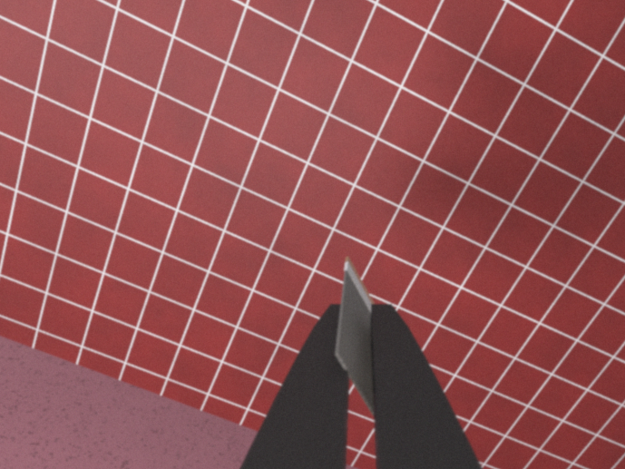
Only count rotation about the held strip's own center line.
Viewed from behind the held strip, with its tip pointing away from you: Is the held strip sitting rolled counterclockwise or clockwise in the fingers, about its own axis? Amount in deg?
Counterclockwise, 27 degrees

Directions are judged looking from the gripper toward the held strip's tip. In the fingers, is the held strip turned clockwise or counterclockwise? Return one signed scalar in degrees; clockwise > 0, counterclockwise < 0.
-27
